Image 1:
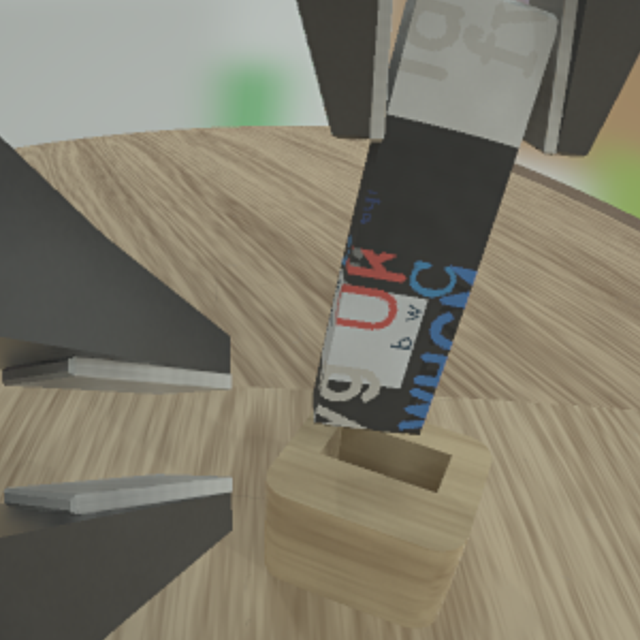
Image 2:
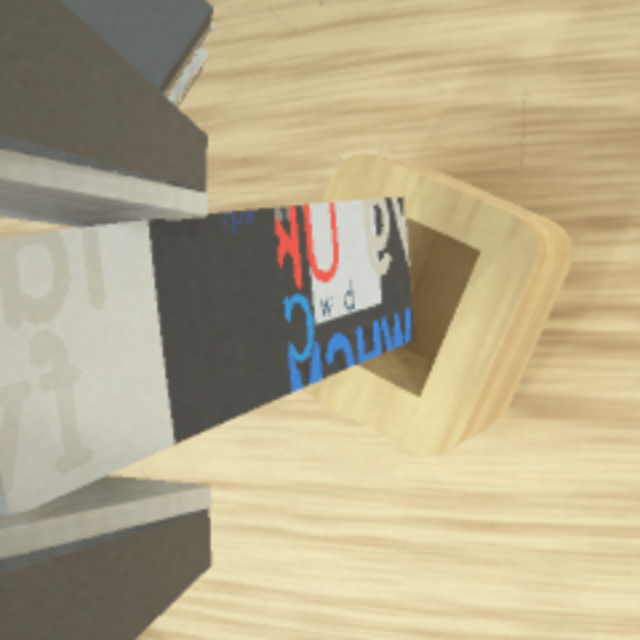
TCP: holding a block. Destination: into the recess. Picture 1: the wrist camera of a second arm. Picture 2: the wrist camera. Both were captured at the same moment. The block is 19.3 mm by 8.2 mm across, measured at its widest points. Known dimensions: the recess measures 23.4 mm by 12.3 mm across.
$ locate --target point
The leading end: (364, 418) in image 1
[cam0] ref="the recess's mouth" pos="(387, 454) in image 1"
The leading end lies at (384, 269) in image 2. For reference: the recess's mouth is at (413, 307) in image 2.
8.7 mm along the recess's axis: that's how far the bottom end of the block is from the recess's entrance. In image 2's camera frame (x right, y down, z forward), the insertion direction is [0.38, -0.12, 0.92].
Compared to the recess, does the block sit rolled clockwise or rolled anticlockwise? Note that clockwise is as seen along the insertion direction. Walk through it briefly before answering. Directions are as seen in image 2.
Across its leading end, its midline runs from (378, 204) to (389, 332)
Matched to the recess, that would run from (405, 209) to (363, 326)
So it's rolled about 26° anticlockwise
Answer: Anticlockwise
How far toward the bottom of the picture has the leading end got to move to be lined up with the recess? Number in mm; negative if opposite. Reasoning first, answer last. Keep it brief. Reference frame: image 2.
Leading end at (384, 269), recess at (413, 307)
Gap along the axis ≈ 8.7 mm
Pushed straight in, it lands at (408, 268)
Its miss has a component of 39.8 px toward the top of the picture
Scale that way ≈ 6.88 px/mm
Offset = 39.8 / 6.88 = 5.8 mm
Answer: 5.8
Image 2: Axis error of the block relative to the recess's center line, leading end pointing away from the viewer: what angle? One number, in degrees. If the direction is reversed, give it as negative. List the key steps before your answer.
If it were straight, the block would be seen about 24° from end-on
It's seen about 26° from end-on
Its tail end leans 26 - 24 = 2° away from the viewer, so its leading end points toward the viewer
Answer: -2
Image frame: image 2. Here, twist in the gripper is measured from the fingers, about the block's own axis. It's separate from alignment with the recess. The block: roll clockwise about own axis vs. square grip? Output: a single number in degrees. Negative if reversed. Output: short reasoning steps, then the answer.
Across its leading end, its midline runs from (378, 204) to (389, 332)
Square in the fingers, that would run from (379, 204) to (389, 332)
So it's rolled about 0°
Answer: 0
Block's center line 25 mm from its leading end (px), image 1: (399, 296)
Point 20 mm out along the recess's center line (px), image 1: (405, 366)
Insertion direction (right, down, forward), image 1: [-0.13, 0.77, 0.62]
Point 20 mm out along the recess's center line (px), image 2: (353, 315)
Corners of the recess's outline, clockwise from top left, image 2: (407, 217), (481, 250), (419, 398), (350, 361)
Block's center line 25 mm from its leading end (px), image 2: (290, 292)
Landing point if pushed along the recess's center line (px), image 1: (358, 455)
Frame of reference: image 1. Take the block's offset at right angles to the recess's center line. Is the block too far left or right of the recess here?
left
